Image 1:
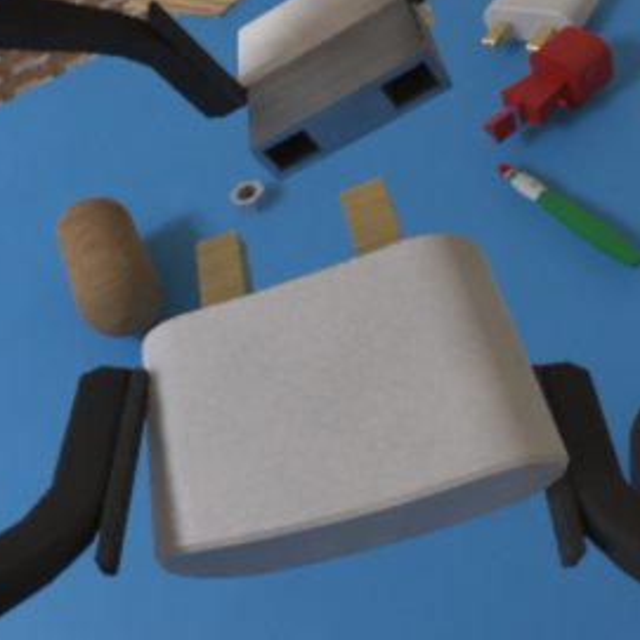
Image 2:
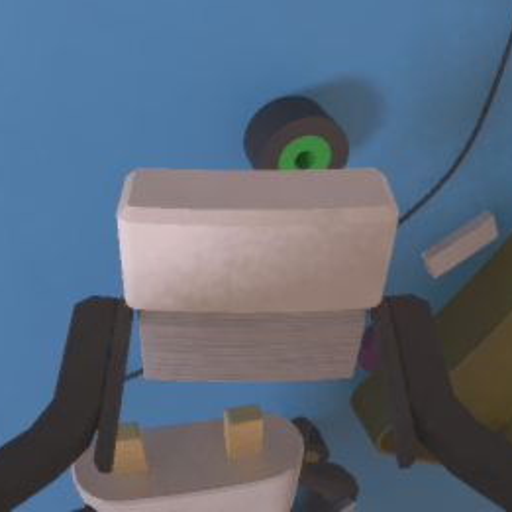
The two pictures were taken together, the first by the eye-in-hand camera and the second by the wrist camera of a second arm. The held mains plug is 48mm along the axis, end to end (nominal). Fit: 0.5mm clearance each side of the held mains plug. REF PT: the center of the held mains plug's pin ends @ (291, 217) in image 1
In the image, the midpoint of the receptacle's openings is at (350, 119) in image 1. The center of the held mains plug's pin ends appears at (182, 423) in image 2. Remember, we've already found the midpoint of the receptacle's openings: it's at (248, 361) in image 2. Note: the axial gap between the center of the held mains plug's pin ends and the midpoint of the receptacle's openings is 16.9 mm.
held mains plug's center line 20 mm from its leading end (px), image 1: (315, 334)
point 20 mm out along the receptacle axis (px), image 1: (369, 208)
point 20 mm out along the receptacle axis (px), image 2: (244, 423)
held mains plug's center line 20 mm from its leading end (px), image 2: (188, 464)
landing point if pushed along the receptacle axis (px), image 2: (179, 370)
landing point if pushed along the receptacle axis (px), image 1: (284, 142)
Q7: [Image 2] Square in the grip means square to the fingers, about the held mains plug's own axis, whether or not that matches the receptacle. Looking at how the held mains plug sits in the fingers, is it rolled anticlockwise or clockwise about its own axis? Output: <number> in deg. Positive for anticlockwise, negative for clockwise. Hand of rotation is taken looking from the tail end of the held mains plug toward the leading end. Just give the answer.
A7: +21
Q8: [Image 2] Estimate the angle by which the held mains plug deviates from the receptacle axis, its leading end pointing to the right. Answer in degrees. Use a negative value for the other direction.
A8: -2
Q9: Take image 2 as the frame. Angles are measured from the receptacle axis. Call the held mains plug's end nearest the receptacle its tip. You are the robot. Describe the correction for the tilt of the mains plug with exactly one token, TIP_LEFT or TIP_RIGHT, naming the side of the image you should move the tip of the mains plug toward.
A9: TIP_RIGHT
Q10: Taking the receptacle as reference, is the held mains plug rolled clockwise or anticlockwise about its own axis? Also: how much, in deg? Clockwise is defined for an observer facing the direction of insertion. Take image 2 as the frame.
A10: 12° clockwise
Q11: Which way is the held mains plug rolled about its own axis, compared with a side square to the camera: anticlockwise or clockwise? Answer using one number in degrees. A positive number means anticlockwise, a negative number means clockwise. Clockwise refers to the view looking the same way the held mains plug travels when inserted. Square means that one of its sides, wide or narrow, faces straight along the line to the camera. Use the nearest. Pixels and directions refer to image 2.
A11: -2
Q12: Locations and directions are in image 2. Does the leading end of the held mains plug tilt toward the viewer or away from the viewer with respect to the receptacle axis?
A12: toward
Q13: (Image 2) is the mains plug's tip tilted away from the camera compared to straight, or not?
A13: no
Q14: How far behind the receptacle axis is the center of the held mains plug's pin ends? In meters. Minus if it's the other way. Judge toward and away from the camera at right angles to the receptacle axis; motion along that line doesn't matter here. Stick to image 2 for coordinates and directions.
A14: -0.0022
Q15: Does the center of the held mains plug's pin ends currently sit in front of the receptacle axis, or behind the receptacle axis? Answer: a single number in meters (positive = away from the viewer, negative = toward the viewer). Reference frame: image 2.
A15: -0.0022
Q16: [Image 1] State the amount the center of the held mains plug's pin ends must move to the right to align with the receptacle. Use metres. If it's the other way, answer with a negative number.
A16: +0.0109
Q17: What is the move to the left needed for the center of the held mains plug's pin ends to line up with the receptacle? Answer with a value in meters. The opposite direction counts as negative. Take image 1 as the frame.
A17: -0.0109
